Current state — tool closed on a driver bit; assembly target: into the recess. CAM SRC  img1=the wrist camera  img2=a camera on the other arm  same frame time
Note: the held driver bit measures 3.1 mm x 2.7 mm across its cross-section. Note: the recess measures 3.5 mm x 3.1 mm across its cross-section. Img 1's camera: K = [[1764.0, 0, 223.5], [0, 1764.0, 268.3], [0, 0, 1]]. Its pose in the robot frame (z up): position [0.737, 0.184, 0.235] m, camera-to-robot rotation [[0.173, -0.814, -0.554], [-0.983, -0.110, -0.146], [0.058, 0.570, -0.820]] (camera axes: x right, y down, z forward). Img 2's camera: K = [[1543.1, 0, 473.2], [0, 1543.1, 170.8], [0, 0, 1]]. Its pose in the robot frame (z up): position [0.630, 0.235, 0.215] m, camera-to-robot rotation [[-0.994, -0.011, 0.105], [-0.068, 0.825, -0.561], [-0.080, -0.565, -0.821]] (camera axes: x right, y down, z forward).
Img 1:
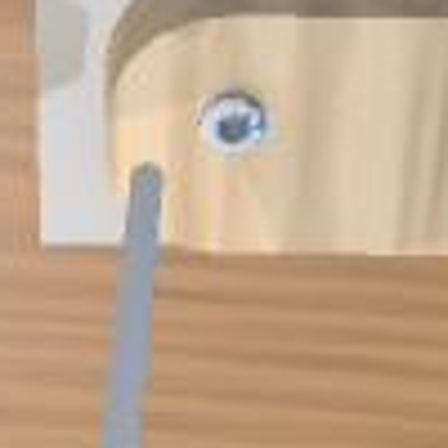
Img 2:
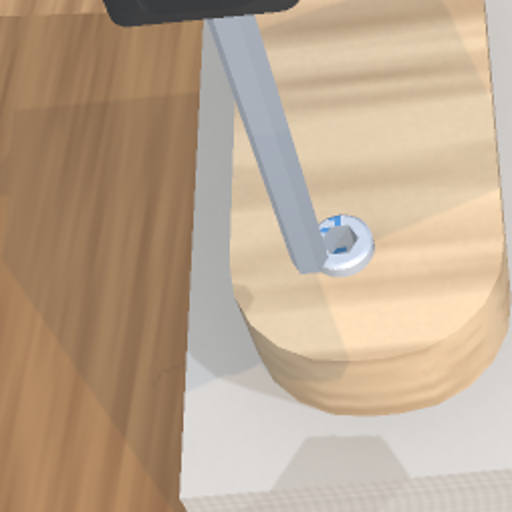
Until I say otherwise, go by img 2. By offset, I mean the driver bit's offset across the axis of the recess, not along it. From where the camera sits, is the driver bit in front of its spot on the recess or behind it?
in front

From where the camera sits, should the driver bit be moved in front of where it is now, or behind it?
behind
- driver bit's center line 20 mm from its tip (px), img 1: [133, 314]
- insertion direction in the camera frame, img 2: [0.08, 0.56, 0.82]
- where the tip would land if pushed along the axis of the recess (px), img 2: [328, 318]

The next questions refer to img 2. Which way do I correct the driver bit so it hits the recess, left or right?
right

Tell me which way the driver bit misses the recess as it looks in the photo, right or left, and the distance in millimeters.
Left, 3 millimeters
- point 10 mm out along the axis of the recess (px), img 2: [322, 179]
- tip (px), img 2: [310, 259]

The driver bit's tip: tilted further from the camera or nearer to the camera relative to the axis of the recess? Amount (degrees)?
4.5 deg further

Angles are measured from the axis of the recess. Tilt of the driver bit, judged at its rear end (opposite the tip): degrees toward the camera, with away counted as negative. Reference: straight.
4.5°
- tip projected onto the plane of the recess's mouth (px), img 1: [145, 117]
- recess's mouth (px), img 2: [339, 239]
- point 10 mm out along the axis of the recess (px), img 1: [240, 186]
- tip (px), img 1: [147, 175]
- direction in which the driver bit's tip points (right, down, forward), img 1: [0.02, -0.58, 0.81]
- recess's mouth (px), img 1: [233, 128]
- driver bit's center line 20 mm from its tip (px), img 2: [269, 136]
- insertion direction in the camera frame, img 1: [-0.06, -0.57, 0.82]
